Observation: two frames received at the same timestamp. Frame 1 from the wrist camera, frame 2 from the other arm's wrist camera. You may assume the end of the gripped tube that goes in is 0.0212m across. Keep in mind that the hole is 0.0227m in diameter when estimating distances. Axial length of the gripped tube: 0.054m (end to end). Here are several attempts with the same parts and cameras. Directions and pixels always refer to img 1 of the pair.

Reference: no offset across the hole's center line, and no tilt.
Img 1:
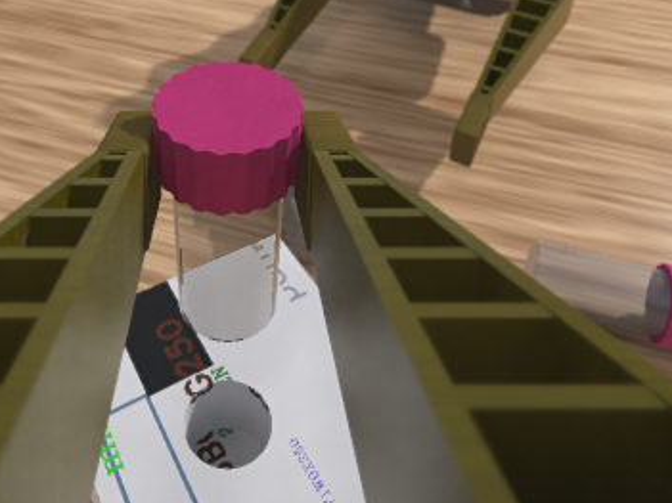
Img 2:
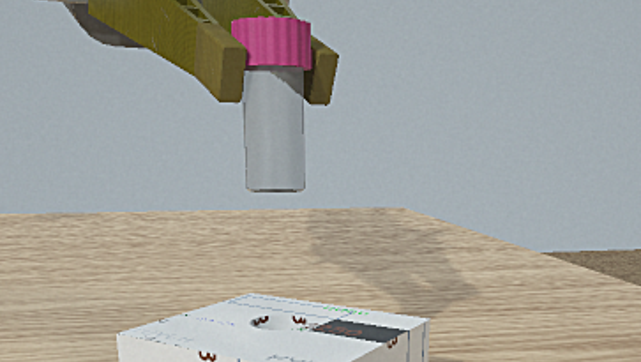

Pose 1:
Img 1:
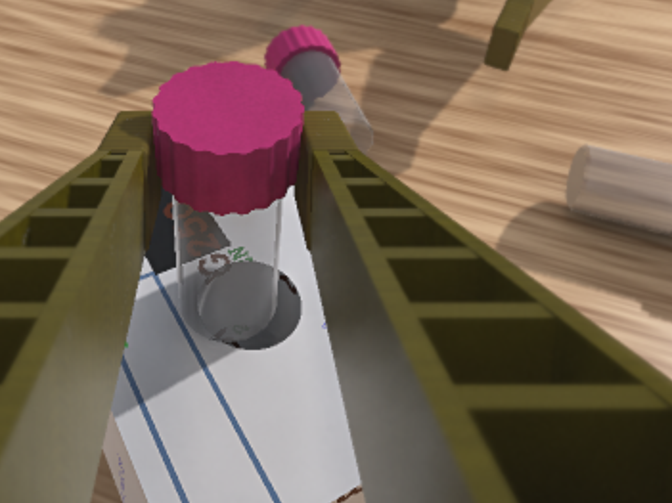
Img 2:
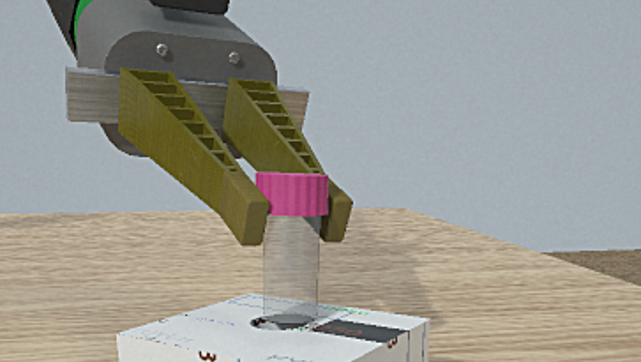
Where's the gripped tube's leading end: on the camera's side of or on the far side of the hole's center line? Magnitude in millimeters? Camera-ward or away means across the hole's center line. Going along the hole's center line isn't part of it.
Camera's side, 0.4 mm
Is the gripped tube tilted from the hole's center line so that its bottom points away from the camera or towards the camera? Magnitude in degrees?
0°
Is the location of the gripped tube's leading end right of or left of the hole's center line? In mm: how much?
Left, 4.8 mm
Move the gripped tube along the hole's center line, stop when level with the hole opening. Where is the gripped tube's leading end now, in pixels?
[227, 302]

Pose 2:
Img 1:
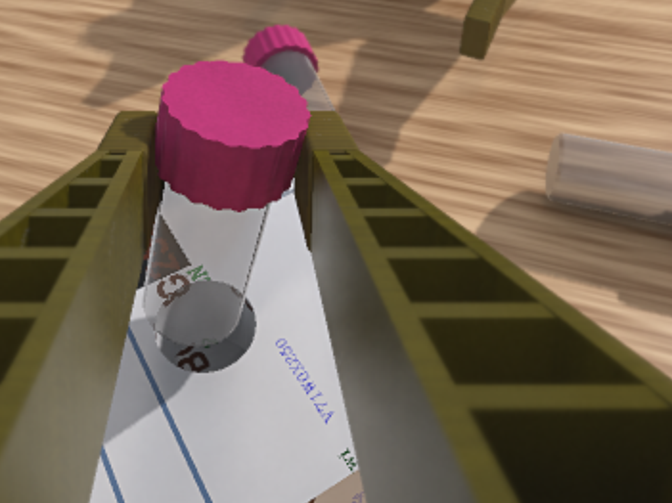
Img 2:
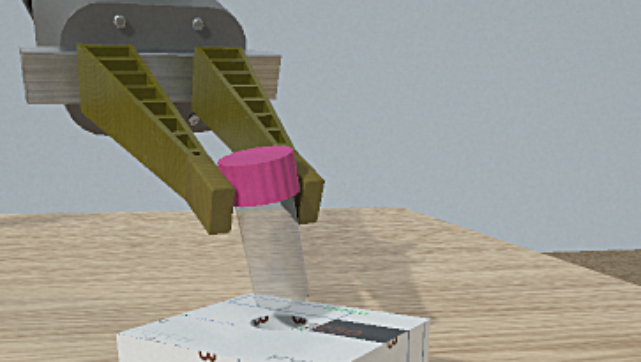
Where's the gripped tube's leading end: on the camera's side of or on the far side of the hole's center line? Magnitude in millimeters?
Camera's side, 1.0 mm
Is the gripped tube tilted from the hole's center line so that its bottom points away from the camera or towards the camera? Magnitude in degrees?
Towards, 4°
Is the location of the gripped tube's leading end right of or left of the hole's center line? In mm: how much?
Left, 2.5 mm
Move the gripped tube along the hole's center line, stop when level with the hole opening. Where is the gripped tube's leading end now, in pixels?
[194, 329]
